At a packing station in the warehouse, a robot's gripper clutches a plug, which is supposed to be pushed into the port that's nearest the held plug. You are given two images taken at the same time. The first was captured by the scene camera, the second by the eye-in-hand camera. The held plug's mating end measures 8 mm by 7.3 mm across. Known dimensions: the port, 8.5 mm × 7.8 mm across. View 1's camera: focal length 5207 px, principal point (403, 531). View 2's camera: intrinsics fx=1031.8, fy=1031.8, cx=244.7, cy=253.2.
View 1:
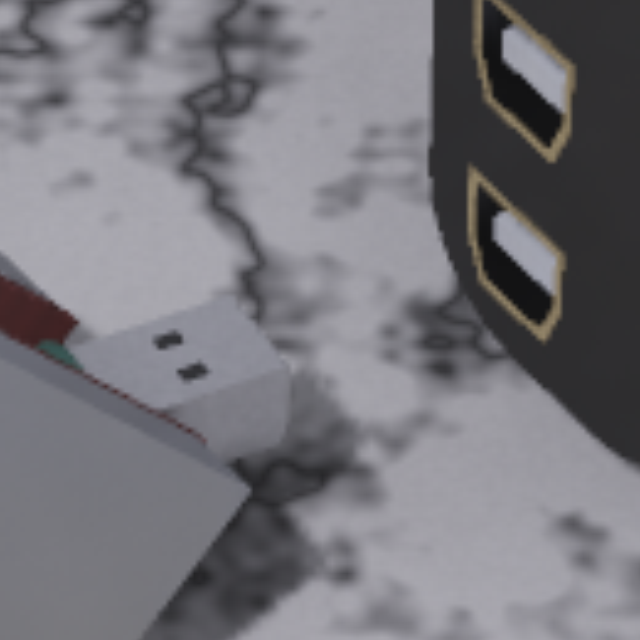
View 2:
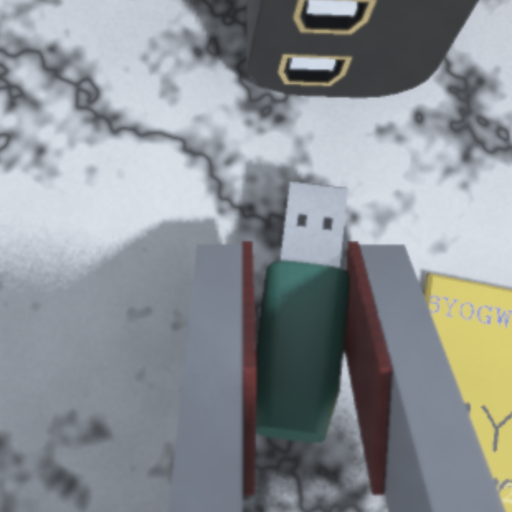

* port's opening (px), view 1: (514, 261)
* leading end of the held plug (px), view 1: (263, 373)
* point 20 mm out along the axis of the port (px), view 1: (261, 388)
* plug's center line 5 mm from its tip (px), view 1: (192, 397)
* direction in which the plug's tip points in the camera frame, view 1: [0.88, -0.32, 0.35]
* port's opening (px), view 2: (312, 70)
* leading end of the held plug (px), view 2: (317, 193)
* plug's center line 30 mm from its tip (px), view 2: (293, 402)
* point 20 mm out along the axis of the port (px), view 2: (316, 197)
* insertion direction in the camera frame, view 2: [-0.01, -0.96, 0.29]
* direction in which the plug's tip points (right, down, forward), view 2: [0.13, -0.94, 0.32]
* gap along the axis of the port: 19.8 mm
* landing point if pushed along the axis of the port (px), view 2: (313, 66)
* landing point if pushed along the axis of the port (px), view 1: (514, 247)

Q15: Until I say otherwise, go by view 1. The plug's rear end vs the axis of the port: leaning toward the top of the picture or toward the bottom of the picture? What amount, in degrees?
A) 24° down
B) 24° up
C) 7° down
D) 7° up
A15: D

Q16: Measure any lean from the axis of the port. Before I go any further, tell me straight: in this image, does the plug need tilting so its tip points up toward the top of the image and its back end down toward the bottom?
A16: Yes

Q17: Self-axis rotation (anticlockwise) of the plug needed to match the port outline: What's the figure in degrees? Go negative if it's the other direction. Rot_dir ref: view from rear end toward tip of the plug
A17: -5

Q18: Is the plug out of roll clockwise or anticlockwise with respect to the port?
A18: anticlockwise

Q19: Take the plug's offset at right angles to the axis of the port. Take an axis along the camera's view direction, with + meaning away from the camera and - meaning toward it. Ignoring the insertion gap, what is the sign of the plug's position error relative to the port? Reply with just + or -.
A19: -

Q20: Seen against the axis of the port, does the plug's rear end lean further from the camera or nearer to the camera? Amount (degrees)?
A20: further, 4°

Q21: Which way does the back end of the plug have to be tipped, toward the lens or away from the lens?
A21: Toward the lens

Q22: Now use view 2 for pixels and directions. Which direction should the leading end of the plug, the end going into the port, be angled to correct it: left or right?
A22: left

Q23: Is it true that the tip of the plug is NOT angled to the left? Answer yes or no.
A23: yes
